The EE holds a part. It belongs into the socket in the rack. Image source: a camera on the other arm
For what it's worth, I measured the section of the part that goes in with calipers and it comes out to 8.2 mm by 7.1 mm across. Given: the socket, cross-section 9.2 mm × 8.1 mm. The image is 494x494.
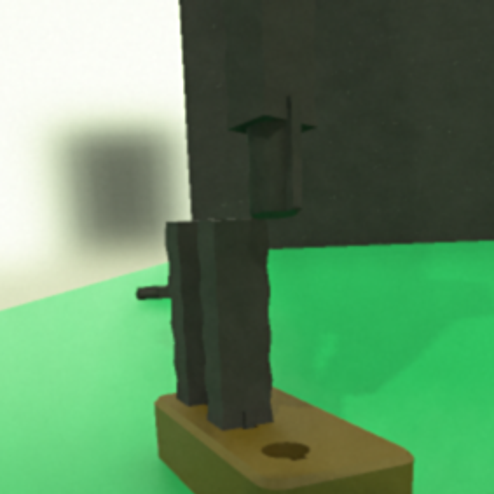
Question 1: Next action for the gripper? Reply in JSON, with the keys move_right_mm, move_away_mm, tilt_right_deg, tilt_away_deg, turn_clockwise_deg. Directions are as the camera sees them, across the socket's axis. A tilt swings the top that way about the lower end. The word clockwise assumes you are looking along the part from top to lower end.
{"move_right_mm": 1.0, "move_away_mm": 2.6, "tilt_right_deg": 0, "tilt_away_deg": -10, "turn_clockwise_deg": 18}
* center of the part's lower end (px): [274, 215]
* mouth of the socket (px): [285, 450]
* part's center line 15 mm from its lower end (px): [271, 103]
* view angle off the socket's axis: 70°
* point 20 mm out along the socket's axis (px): [283, 328]
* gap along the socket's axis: 37 mm
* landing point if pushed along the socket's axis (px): [279, 455]
